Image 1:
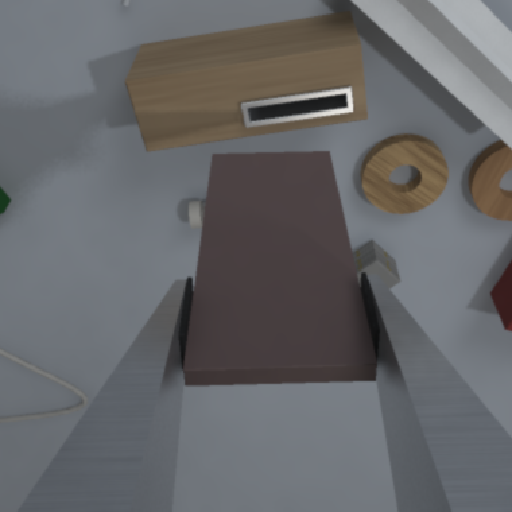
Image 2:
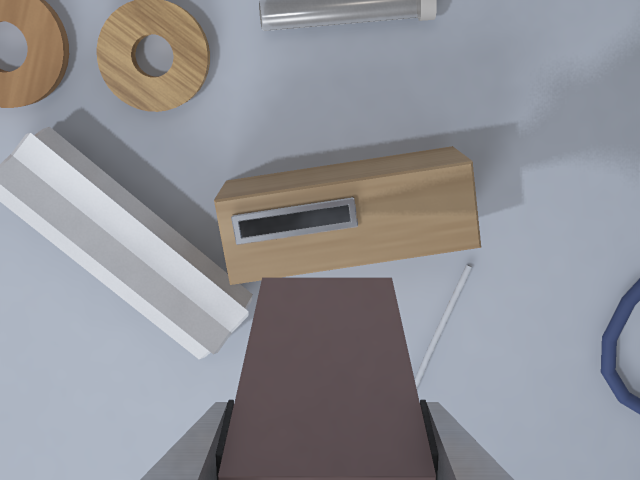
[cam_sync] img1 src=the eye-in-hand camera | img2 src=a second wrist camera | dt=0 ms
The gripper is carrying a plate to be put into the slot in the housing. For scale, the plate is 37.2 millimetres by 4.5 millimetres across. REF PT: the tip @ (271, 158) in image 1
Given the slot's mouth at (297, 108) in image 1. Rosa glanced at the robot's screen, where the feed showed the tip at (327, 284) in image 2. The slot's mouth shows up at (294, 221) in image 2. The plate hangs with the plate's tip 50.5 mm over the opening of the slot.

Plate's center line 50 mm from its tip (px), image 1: (274, 246)
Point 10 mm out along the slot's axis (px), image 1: (298, 119)
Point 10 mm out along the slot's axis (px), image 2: (294, 228)
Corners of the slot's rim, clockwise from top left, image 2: (238, 221), (348, 205), (350, 221), (241, 238)
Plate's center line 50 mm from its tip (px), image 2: (327, 366)
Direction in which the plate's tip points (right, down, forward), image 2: [0.00, -0.32, 0.95]
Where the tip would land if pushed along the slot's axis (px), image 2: (324, 241)
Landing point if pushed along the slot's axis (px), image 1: (270, 91)
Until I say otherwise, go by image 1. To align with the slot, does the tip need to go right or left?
Right
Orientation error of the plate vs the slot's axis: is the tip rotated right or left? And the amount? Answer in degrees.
Left, 1.2 degrees
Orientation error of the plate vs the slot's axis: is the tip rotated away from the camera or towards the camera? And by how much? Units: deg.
Away, 3.9 degrees
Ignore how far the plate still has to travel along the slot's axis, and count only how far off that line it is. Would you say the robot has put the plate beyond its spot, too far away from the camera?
No
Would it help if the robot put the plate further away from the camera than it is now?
Yes
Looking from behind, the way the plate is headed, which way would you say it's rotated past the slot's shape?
Clockwise.
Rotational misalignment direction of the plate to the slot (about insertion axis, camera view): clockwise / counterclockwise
clockwise
